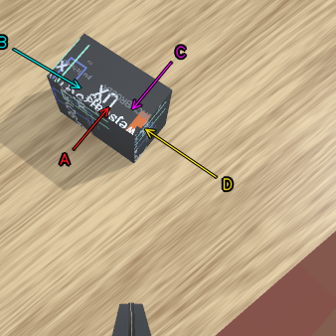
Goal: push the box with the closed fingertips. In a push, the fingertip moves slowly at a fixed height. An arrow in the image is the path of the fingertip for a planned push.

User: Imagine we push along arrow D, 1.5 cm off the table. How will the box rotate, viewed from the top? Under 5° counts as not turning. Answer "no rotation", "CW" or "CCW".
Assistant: no rotation
